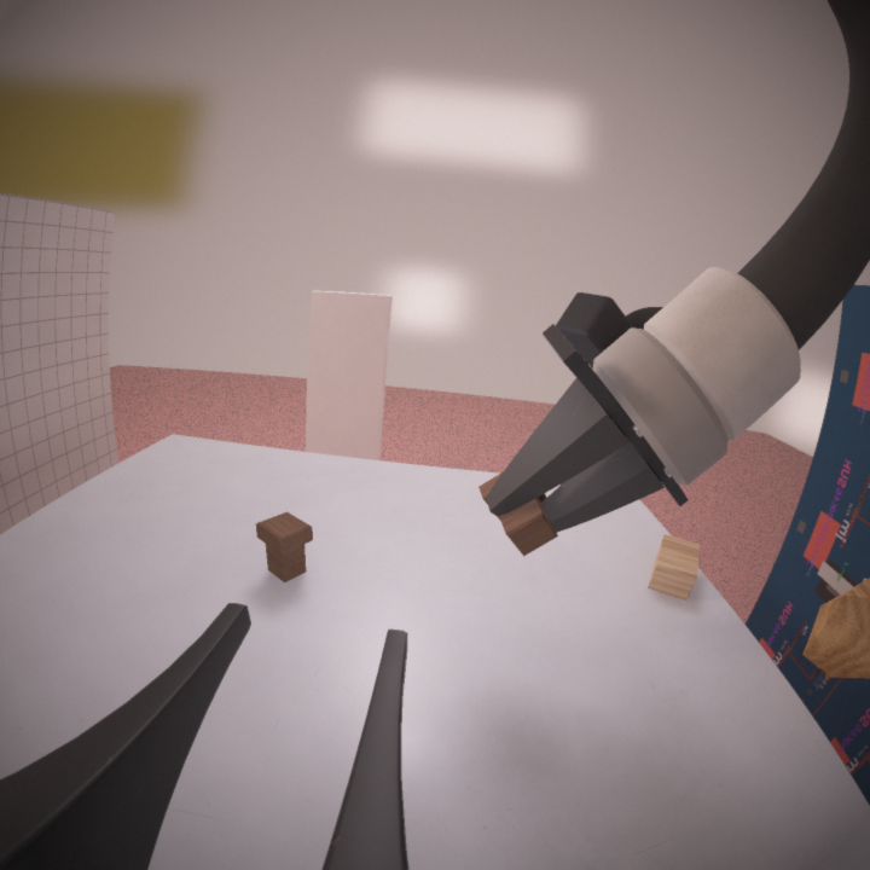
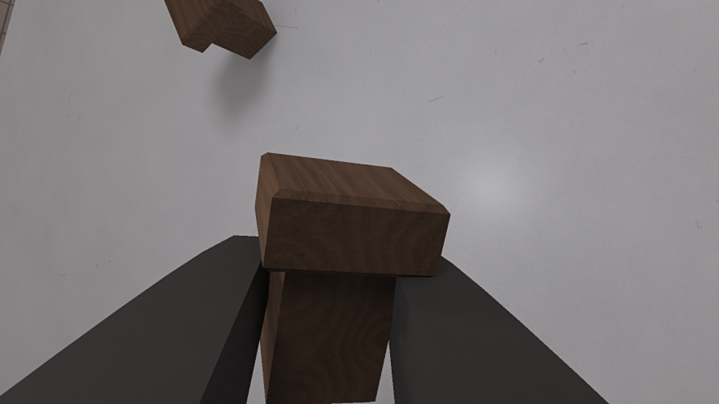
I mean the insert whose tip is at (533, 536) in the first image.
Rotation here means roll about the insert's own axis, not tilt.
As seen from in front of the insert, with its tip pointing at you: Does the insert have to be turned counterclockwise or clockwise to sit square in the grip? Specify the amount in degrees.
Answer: counterclockwise, 12.5°

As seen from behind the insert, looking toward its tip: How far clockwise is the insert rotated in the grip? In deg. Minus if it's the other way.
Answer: -12.5

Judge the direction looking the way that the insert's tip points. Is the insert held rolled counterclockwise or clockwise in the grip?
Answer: counterclockwise

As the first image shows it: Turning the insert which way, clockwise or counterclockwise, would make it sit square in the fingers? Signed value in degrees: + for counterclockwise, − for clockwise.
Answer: 12.5

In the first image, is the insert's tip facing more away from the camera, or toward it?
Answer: toward
